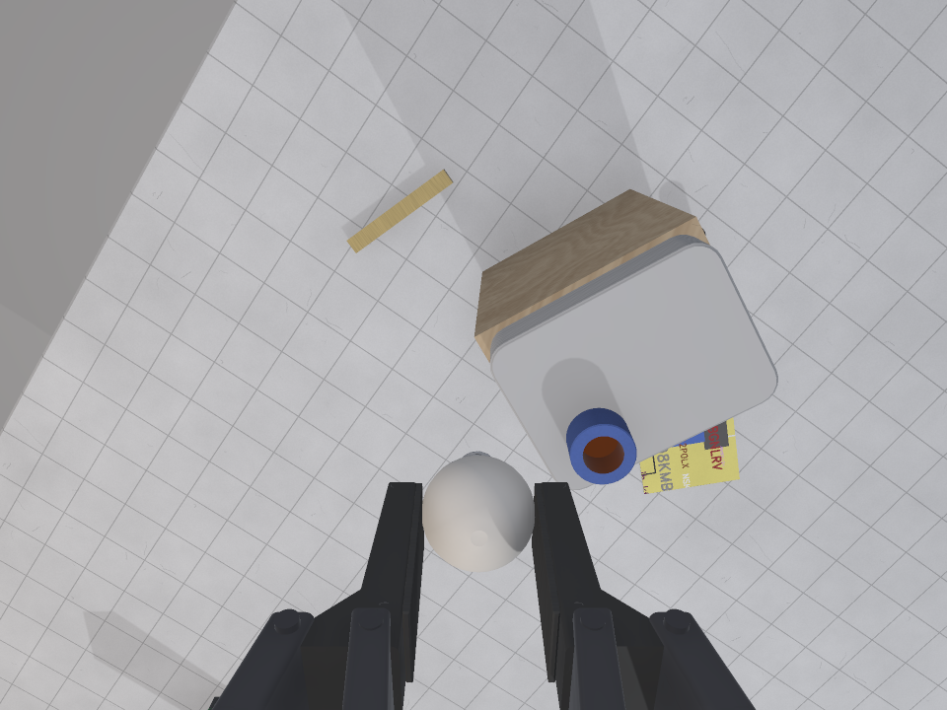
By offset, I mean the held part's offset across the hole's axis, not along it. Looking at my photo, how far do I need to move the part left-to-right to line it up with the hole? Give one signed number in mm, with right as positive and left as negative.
+38 mm
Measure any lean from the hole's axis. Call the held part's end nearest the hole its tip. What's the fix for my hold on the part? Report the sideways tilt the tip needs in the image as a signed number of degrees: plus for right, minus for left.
3°
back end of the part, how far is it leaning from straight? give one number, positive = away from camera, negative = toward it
-5°
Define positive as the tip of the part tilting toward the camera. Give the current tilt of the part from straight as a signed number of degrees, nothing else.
-5
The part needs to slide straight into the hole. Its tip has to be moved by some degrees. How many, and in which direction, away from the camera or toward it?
5 degrees, toward the camera.
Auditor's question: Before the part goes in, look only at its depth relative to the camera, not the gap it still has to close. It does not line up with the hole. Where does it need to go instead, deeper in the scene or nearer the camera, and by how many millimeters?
Deeper in the scene, 15 mm
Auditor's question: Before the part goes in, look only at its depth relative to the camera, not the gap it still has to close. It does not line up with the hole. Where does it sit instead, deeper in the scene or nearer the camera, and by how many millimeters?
Nearer the camera, 15 mm
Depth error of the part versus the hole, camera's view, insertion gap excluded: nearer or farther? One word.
nearer
